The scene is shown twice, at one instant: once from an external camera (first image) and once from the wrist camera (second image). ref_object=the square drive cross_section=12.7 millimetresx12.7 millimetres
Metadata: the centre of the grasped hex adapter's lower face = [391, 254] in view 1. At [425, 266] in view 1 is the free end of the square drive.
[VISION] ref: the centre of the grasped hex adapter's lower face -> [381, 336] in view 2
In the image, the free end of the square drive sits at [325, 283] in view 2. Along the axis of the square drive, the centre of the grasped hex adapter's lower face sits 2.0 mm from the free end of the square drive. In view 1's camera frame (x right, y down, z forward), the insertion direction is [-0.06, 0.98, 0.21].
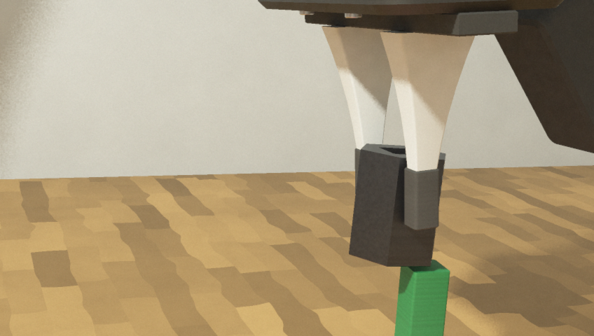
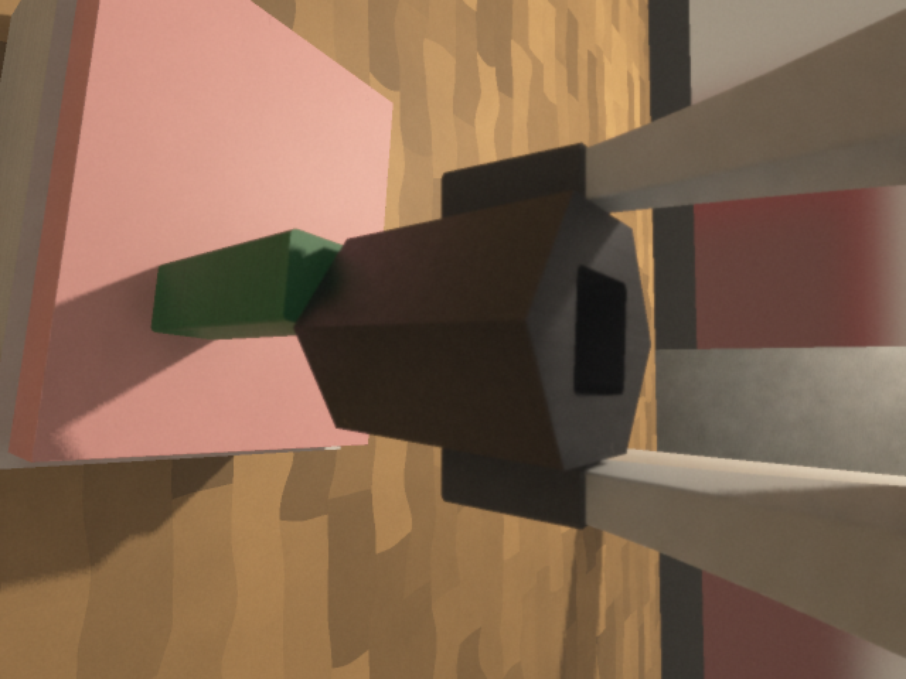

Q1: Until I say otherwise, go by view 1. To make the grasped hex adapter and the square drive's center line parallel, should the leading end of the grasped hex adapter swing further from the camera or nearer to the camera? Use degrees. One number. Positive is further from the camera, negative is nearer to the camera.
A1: 3

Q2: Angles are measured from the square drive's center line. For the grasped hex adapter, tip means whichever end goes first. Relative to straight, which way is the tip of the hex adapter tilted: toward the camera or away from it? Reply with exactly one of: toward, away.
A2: toward

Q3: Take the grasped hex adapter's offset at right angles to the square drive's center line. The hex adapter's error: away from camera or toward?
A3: Away from the camera.

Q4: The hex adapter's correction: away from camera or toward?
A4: Toward the camera.

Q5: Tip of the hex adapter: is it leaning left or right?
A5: Left.

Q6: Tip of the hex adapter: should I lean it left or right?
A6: Right.

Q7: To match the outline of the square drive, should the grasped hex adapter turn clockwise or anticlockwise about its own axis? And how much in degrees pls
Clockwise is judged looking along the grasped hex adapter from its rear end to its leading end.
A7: Clockwise, 3 degrees

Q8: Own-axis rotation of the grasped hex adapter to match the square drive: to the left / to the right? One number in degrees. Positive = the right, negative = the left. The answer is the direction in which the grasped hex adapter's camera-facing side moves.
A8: -3

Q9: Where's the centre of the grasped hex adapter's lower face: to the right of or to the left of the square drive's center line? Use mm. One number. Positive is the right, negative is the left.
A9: -11.5

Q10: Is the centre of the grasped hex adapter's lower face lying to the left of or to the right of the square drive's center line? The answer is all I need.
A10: Left
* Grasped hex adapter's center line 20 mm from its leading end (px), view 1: [398, 196]
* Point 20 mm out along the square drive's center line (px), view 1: [431, 207]
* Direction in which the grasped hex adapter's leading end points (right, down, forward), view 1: [-0.10, 0.98, 0.16]
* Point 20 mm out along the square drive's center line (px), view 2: [435, 267]
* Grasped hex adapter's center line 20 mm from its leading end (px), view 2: [487, 335]
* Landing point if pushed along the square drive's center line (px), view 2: [371, 337]
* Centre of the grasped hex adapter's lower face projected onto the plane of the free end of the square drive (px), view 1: [390, 260]

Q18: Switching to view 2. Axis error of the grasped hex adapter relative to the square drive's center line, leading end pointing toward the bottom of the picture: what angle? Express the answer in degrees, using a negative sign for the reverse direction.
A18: -1
